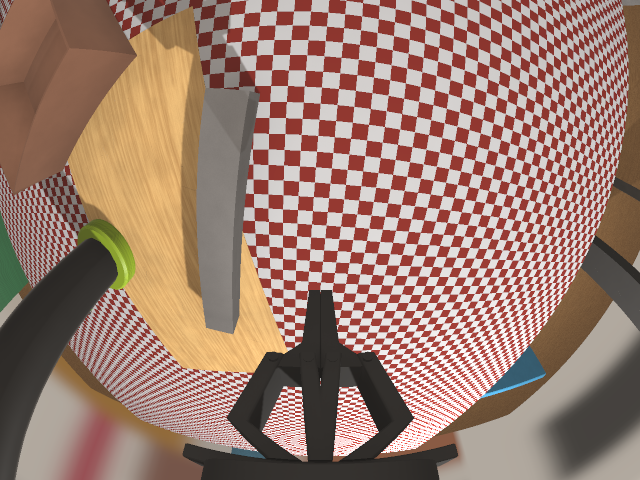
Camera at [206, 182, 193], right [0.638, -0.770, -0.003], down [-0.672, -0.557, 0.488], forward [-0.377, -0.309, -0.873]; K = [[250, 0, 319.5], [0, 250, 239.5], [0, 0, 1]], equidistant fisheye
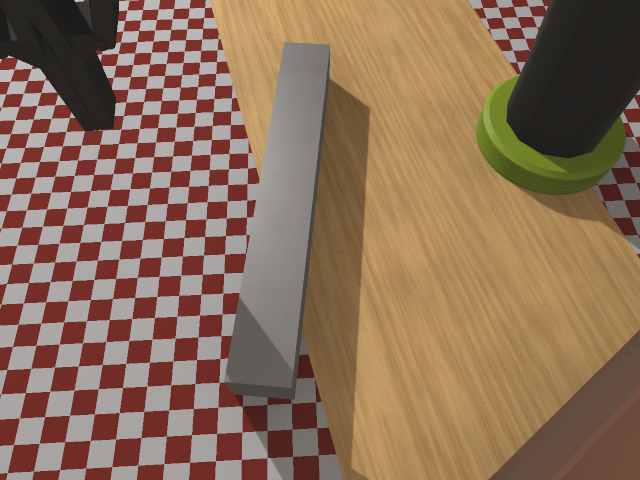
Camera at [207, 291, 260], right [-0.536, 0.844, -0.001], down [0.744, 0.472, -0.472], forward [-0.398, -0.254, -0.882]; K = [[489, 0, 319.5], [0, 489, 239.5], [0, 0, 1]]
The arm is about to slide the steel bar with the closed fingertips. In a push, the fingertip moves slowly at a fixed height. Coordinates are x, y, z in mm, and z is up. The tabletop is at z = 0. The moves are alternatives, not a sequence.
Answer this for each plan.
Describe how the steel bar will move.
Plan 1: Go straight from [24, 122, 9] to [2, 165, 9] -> It slides, and turns clockwise by about 15° (seen from above).
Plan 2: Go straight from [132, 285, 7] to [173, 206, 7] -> It slides, and turns clockwise by about 20° (seen from above).
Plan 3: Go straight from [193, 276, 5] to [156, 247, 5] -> It slides along with almost no turn.
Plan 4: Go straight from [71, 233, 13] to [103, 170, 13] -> It slides, and turns clockwise by about 25° (seen from above).
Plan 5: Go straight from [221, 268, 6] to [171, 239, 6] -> It slides along with almost no turn.
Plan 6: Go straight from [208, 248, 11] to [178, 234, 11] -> It slides along with almost no turn.
